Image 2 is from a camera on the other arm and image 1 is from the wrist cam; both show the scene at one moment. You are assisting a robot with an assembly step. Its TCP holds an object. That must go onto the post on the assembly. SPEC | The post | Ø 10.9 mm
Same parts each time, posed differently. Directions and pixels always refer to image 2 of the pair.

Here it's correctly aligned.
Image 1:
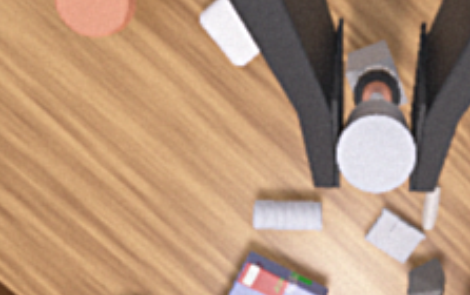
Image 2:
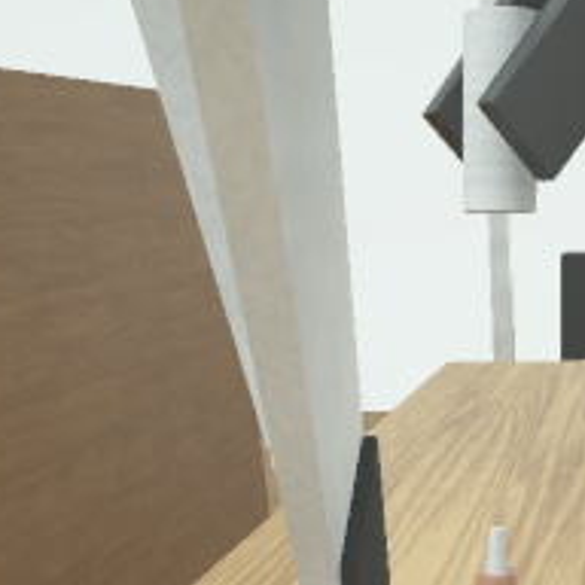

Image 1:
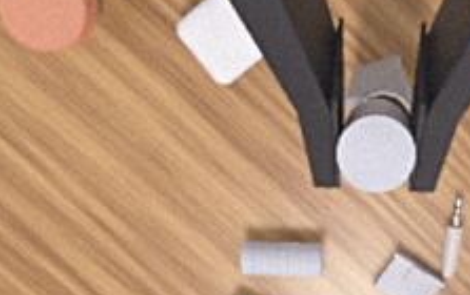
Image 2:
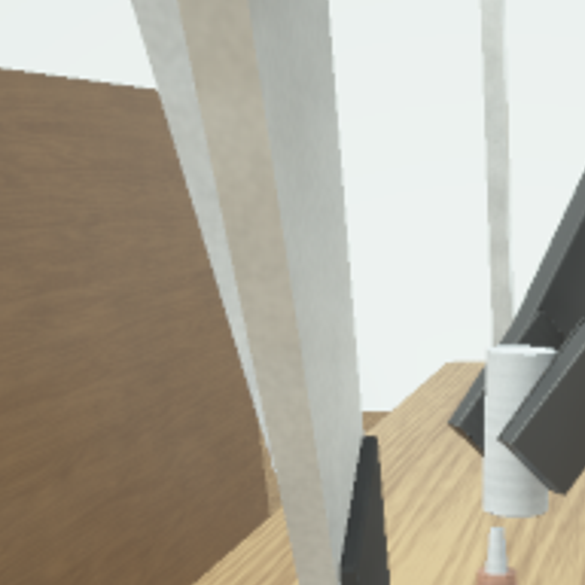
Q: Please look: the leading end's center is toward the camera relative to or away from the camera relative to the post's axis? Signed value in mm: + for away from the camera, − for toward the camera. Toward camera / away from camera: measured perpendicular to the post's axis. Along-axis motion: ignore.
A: +3
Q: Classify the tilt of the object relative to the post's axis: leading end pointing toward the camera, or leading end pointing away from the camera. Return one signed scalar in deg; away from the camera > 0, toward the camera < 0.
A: +1.5
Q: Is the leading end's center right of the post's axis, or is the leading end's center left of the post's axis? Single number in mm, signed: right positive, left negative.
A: +4
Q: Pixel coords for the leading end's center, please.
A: [515, 509]
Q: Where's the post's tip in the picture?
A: [497, 528]
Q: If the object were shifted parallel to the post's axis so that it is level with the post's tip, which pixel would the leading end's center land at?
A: [514, 524]

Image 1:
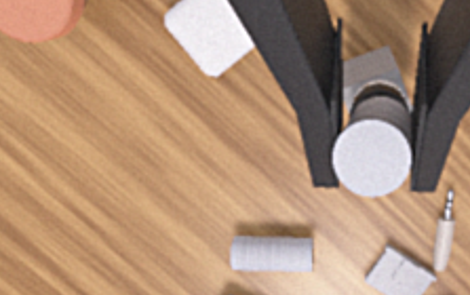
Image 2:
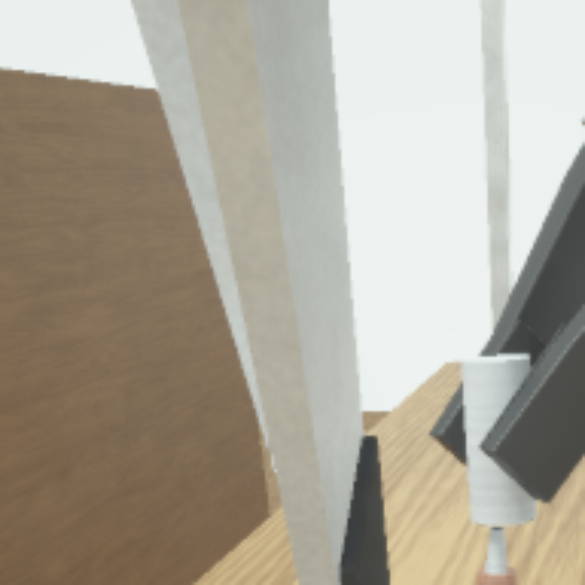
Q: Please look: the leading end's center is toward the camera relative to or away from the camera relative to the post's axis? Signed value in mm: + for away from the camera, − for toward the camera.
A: +1
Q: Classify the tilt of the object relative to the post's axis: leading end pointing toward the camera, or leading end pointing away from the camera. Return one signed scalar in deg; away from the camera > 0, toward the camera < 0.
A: -1.2
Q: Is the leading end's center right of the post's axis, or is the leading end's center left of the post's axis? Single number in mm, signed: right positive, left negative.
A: +2
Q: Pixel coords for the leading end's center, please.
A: [503, 518]
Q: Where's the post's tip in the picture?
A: [497, 528]
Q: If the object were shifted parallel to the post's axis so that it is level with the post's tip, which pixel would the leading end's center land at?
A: [503, 527]

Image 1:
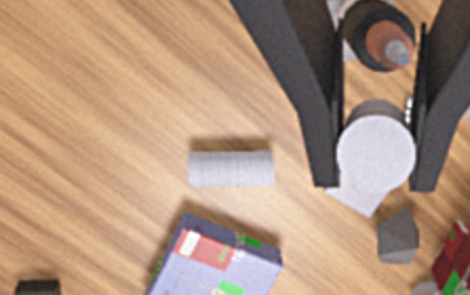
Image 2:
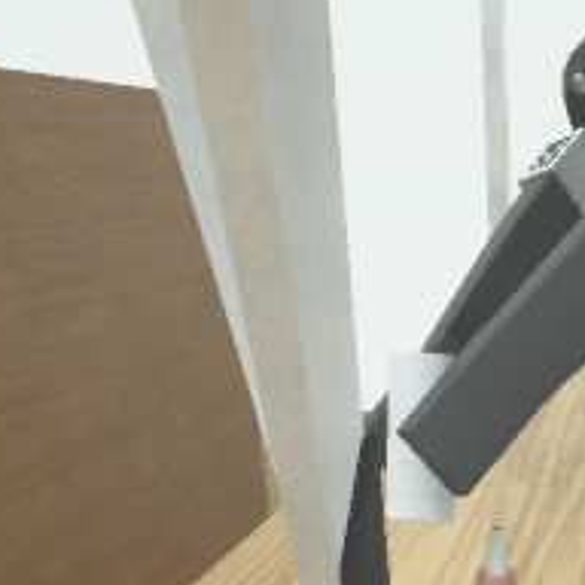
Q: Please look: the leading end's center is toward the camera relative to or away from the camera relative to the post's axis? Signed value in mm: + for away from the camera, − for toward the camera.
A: -4
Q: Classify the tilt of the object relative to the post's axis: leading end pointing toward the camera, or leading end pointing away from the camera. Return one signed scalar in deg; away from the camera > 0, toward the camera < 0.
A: -12.6
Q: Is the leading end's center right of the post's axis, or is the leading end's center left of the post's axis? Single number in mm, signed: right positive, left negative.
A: -18
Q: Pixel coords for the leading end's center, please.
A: [420, 520]
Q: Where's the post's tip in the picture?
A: [497, 528]
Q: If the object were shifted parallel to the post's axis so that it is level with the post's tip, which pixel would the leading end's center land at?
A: [420, 532]

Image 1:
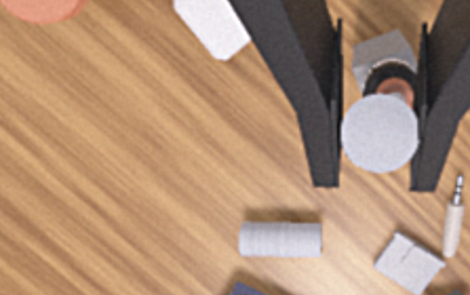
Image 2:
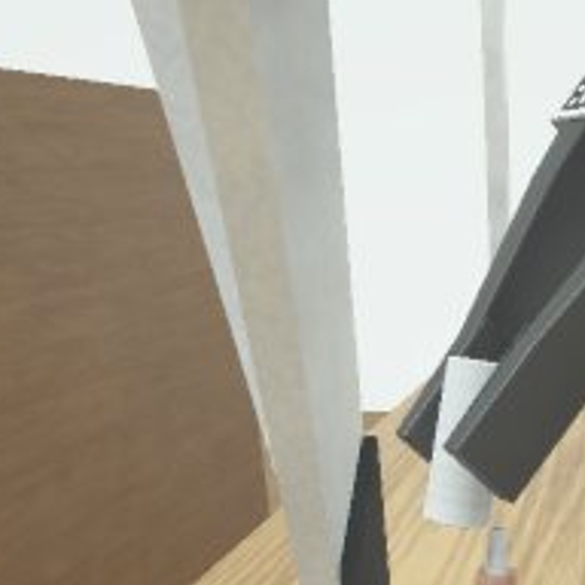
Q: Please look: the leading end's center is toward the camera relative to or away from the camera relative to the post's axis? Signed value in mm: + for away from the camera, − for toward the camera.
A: +1
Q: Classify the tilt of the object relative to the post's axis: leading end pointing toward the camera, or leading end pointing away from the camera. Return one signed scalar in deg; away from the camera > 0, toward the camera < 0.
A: -3.2
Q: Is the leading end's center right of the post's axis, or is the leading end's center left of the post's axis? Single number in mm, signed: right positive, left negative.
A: -10
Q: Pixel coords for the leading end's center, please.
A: [455, 521]
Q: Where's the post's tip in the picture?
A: [497, 528]
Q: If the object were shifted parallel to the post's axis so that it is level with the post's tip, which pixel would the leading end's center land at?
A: [455, 527]

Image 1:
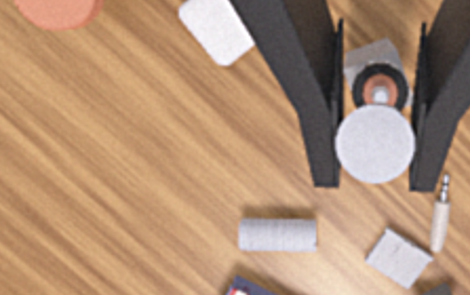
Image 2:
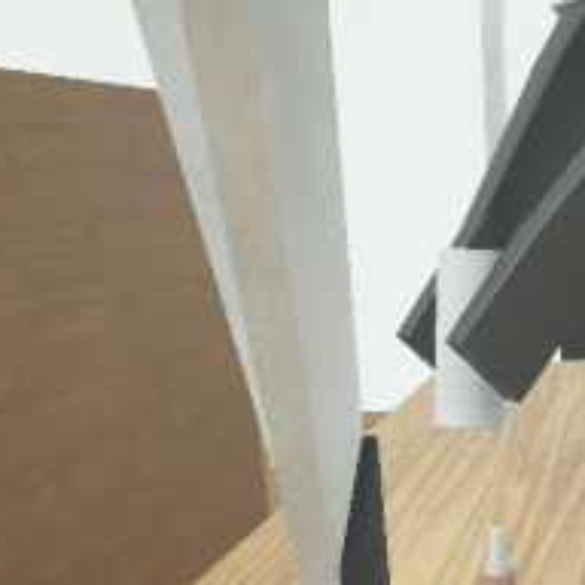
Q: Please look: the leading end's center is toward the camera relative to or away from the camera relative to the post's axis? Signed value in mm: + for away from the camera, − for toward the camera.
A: -4
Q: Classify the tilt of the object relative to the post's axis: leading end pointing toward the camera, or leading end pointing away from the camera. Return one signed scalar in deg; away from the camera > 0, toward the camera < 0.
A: -2.6
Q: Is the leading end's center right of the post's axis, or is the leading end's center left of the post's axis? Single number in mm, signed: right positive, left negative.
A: -7
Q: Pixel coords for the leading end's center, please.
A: [468, 425]
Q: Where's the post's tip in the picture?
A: [497, 528]
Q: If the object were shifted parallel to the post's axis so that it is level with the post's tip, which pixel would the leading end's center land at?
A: [468, 531]
